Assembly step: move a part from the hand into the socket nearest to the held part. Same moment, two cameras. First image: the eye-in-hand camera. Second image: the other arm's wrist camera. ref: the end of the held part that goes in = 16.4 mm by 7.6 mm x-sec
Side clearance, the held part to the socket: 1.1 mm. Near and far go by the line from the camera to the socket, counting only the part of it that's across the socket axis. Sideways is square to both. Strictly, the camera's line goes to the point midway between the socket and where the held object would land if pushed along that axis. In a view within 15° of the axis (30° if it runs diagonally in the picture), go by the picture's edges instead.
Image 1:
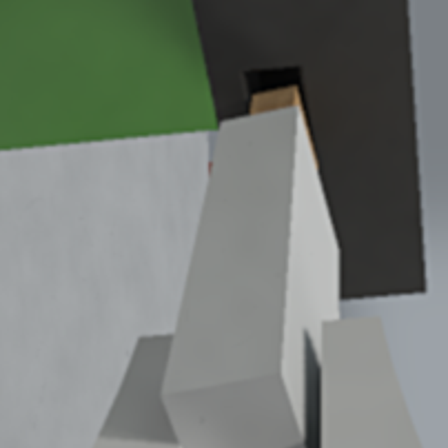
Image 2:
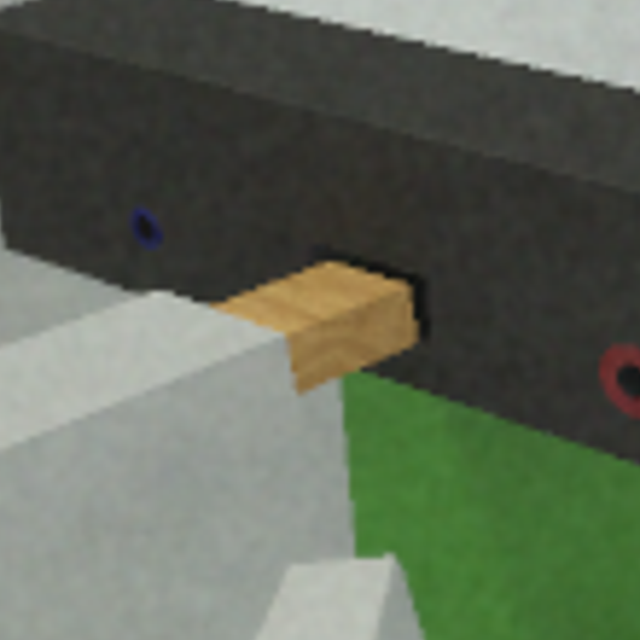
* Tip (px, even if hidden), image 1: (286, 130)
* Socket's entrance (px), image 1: (278, 113)
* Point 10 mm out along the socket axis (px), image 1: (277, 147)
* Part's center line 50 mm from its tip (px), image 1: (272, 293)
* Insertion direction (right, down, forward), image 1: [-0.02, -0.59, 0.81]
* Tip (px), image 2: (374, 300)
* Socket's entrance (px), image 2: (369, 298)
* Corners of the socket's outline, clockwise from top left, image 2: (311, 246), (423, 280), (428, 351), (317, 315)
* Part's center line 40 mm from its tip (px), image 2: (78, 421)
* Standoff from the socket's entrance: 1.7 mm
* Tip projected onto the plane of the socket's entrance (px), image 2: (383, 295)
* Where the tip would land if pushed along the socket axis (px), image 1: (286, 124)

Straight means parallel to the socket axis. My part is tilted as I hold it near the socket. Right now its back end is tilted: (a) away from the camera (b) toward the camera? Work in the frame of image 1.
b

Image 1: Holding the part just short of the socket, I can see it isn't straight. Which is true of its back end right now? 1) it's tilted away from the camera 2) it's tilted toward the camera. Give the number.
2

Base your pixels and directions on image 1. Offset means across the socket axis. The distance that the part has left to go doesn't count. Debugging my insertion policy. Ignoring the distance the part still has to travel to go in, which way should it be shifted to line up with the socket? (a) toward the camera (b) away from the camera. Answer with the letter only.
a

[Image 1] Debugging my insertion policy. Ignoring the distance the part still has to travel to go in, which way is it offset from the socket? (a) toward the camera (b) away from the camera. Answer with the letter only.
b

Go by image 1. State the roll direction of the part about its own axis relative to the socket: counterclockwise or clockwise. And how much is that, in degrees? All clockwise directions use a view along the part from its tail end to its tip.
Counterclockwise, 7°

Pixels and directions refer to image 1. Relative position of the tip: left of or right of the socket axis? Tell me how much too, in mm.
Right, 1.5 mm

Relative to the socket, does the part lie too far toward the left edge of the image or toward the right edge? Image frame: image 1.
It lies too far toward the right edge.

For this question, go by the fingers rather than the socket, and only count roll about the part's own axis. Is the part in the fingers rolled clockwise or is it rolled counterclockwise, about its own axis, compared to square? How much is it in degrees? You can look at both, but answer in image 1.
Counterclockwise, 7°

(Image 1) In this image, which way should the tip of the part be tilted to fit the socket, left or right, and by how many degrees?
Left, 2 degrees

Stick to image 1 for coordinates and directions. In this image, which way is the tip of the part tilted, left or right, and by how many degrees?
Right, 2 degrees

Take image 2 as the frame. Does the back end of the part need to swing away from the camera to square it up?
No

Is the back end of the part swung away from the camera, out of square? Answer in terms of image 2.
Yes
